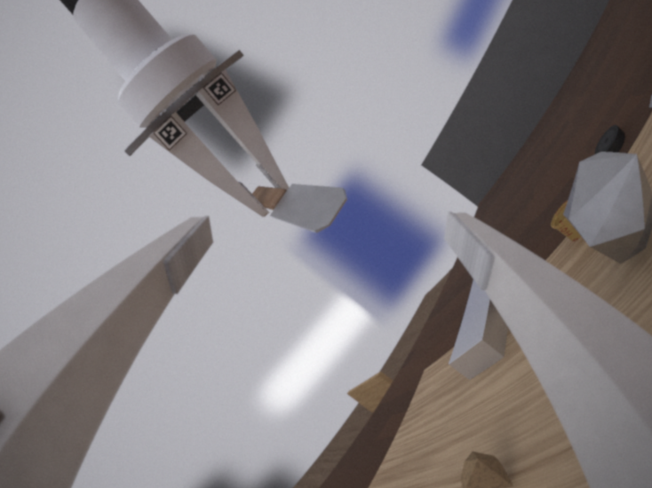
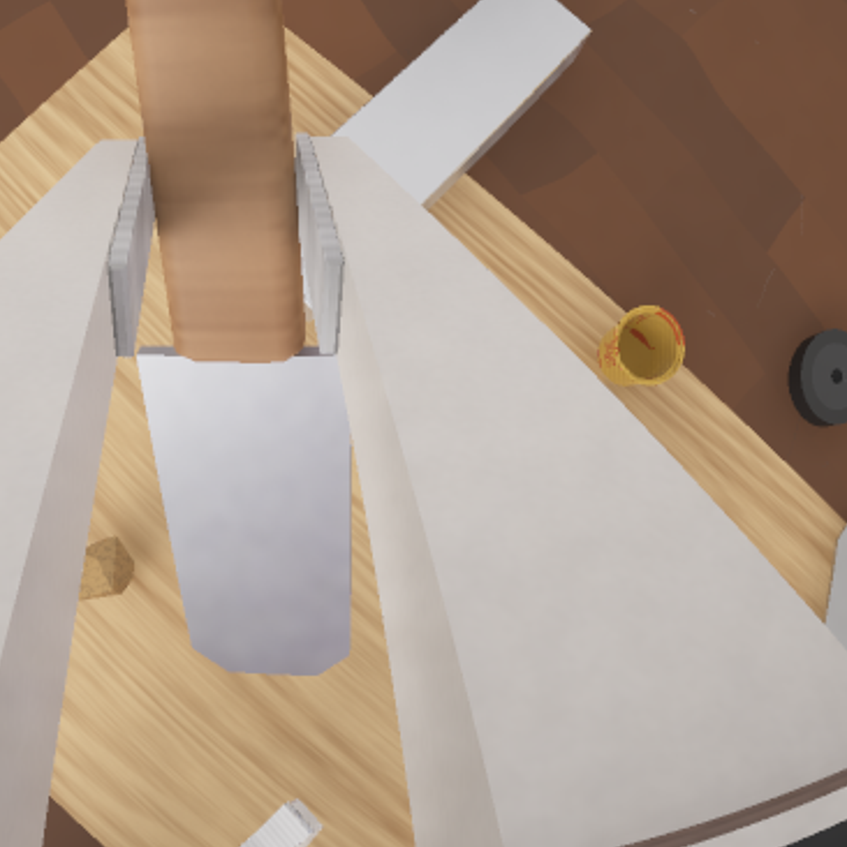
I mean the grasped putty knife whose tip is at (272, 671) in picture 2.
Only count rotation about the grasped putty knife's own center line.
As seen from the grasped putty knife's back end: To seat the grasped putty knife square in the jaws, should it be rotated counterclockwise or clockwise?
Counterclockwise
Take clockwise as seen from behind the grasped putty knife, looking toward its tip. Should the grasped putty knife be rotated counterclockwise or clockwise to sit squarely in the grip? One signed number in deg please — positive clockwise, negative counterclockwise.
-9.0
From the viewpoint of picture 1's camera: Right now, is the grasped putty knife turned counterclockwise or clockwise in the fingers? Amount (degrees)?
Counterclockwise, 9.0°
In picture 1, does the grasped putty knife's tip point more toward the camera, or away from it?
Toward
